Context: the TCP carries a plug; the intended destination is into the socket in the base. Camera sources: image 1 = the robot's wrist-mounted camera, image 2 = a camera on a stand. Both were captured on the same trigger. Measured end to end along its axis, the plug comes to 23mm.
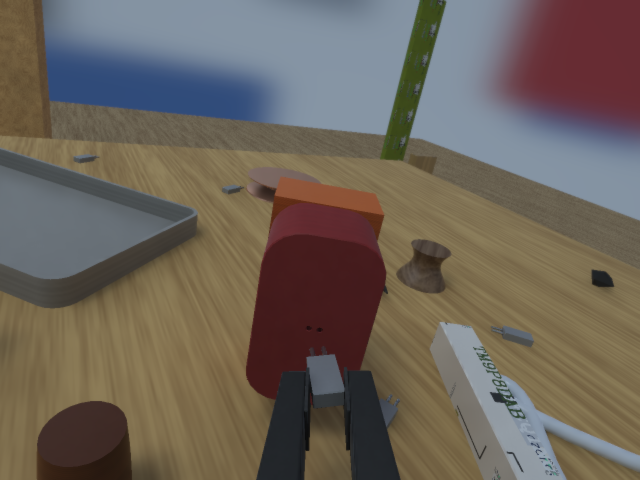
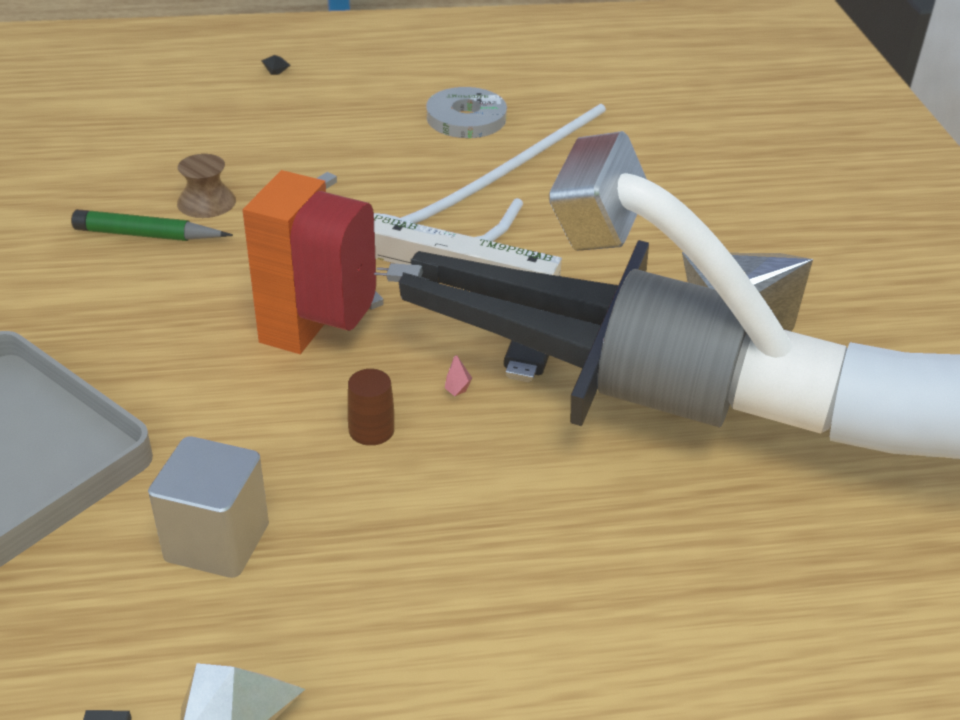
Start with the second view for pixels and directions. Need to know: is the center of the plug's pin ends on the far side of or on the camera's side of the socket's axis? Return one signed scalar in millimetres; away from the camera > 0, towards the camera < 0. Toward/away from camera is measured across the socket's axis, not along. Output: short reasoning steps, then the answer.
The second view: leading end at (376, 271), socket at (360, 267)
The first view: leading end at (317, 348), socket at (314, 329)
Let g be the gap along the axis, d the offset away from the second view's camera, and s the offset downward in the second view
s ≈ -0.2 mm
In the second view it looks 8.1 mm out along the axis: 0.93 g + 0.37 d = 8.1
In the first view it looks 1.1 mm across the axis (right is positive): 0.65 d - 0.76 s = 1.1
Solving: g = 8.1 mm, d = 1.5 mm
Answer: +1.5
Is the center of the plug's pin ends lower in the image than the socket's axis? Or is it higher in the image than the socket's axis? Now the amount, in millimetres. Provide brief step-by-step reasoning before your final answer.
Leading end at (376, 271), socket at (360, 267)
Gap along the axis ≈ 8.1 mm
Pushed straight in, it lands at (361, 267)
Its miss has a component of 0.4 px up in the image
Scale that way ≈ 2.02 px/mm
Offset = 0.4 / 2.02 = 0.2 mm
Answer: 0.2 mm higher
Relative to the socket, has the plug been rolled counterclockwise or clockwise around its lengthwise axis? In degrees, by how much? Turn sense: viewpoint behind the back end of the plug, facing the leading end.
12 degrees counterclockwise
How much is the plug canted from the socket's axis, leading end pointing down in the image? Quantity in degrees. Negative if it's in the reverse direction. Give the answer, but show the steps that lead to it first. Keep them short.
Leading end at (376, 271)
20 mm back along its center line: (414, 274)
If it were straight, that would be at (413, 280)
The difference has a component of 6.9 px up in the image
At about 2.05 px/mm, that's 6.9 / 2.05 = 3.4 mm
Its back end leans asin(3.4 / 20) = 10° that way, so its leading end points down in the image
Answer: +10
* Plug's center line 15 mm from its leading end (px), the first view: (324, 380)
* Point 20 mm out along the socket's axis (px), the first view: (313, 374)
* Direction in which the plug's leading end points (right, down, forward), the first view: [-0.13, -0.30, 0.94]
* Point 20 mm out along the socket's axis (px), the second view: (397, 277)
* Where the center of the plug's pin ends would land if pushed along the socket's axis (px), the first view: (317, 332)
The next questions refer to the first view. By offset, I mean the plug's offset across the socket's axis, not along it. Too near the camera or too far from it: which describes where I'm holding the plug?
Too far from it.
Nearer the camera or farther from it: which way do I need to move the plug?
Nearer the camera.
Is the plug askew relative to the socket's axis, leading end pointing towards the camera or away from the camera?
Away
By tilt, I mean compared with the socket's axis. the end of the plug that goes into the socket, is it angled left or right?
left
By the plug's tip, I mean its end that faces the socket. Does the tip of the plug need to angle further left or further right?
Further right
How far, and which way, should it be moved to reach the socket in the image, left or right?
1.1 mm left
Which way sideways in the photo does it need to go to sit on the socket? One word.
left
